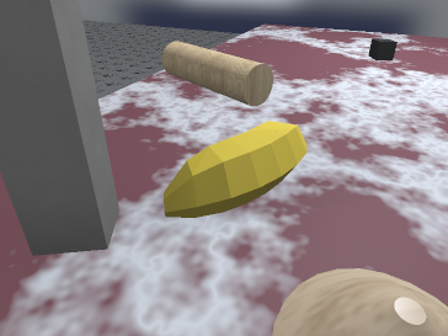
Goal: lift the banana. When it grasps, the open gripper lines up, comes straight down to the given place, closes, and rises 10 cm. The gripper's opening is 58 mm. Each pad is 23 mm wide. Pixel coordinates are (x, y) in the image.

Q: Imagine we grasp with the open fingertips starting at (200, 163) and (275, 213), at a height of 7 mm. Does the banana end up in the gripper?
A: Yes.
